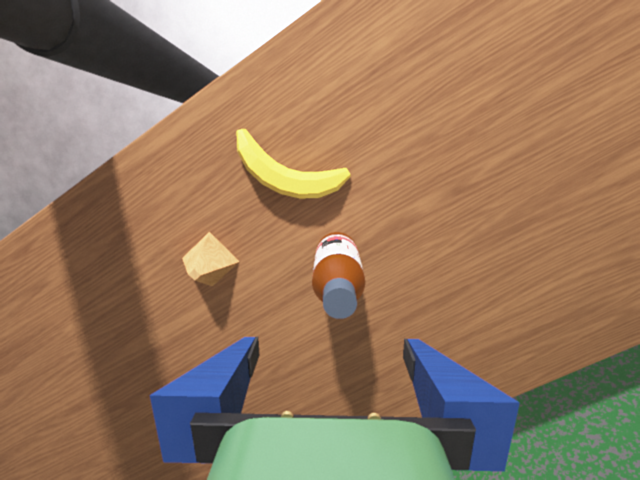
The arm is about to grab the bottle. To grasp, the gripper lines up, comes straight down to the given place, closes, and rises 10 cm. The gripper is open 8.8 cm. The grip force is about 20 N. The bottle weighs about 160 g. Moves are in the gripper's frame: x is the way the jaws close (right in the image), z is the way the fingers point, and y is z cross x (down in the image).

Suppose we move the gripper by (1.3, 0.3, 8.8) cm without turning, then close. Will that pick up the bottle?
Yes

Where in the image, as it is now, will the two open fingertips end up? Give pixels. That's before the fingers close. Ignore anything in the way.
(296, 288) and (394, 289)

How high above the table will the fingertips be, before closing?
11.2 cm

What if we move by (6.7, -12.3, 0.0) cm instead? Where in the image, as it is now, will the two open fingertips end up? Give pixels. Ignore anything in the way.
(377, 132) and (560, 130)

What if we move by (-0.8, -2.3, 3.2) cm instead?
(256, 288) and (383, 289)

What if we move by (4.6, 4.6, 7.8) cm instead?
(332, 337) and (431, 338)

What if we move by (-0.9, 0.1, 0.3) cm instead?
(245, 343) and (386, 344)
